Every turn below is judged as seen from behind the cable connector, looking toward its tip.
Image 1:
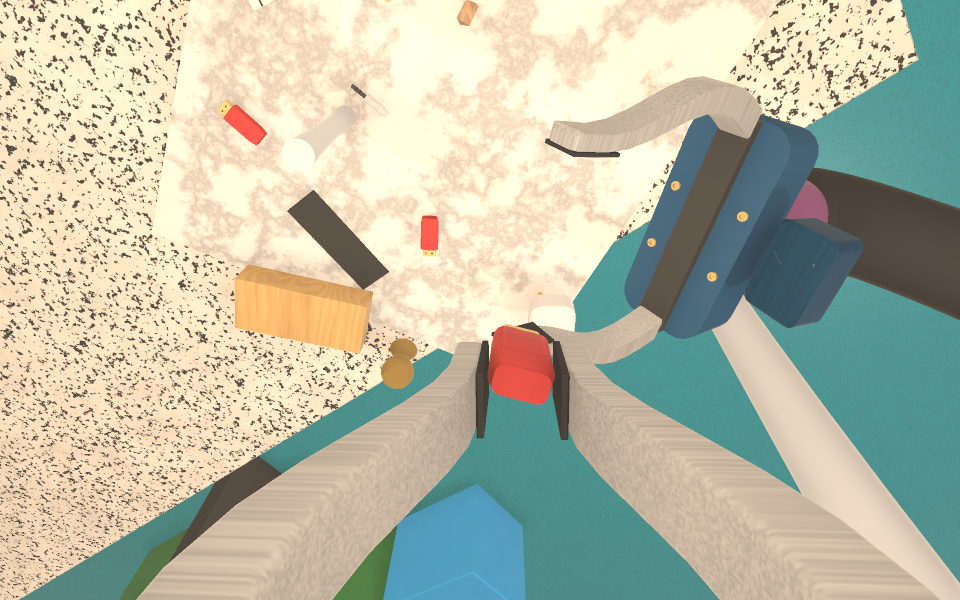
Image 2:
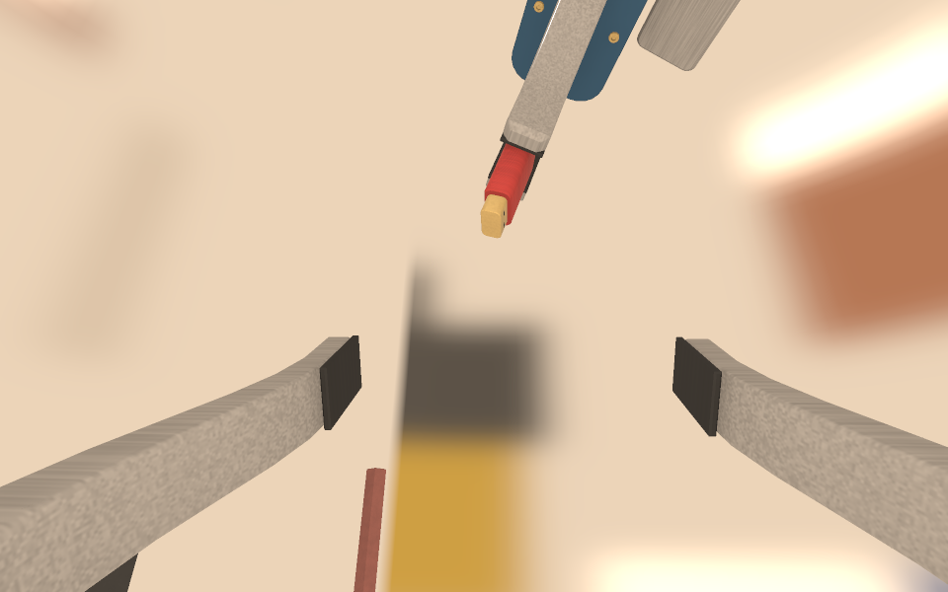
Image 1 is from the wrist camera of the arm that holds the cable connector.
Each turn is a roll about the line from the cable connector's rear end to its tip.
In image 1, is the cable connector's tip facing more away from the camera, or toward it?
away
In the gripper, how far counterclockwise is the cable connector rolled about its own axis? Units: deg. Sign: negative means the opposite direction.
-15
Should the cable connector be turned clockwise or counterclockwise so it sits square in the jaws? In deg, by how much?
15° counterclockwise
